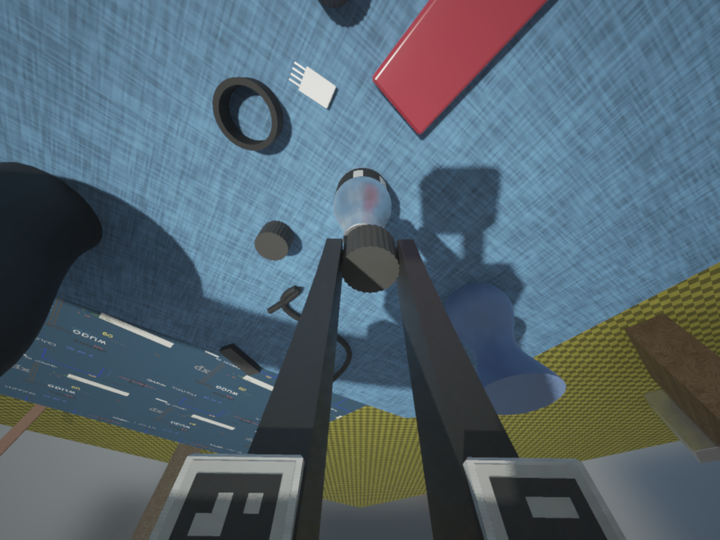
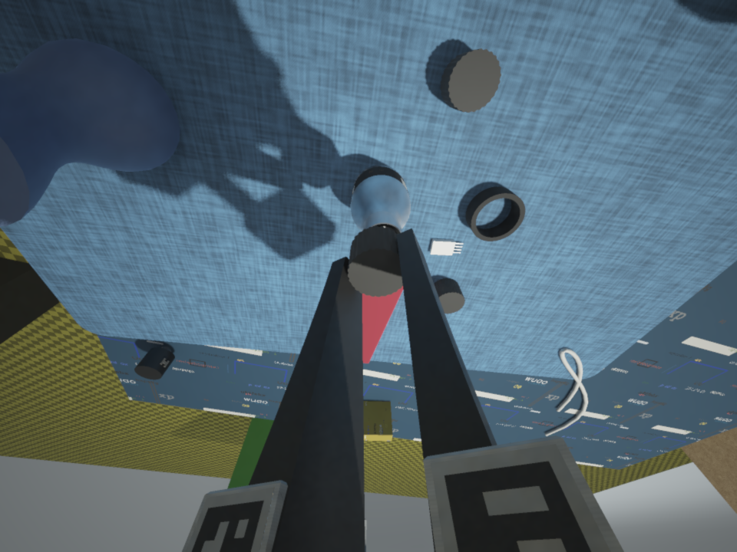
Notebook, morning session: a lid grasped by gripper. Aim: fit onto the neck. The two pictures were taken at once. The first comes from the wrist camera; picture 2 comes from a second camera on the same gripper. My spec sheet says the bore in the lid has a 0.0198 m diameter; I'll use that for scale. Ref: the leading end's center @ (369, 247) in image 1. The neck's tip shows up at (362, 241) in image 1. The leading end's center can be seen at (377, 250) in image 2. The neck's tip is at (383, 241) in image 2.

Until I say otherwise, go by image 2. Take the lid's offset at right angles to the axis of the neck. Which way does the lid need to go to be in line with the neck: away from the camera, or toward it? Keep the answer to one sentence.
It needs to go toward the camera.
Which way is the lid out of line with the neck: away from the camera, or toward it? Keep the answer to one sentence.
It is out of line away from the camera.
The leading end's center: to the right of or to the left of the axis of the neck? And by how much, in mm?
left, 2.9 mm
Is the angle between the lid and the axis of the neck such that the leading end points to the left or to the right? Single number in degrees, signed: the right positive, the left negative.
0
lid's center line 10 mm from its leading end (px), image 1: (369, 260)
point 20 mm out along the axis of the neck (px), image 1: (362, 266)
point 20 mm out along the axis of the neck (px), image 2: (384, 267)
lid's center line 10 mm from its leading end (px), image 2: (377, 263)
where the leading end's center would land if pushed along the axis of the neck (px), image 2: (376, 244)
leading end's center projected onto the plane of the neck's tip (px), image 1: (369, 241)
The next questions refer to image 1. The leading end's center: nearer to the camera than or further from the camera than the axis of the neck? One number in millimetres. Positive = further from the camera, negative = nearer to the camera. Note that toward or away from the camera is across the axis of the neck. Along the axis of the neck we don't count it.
0.2
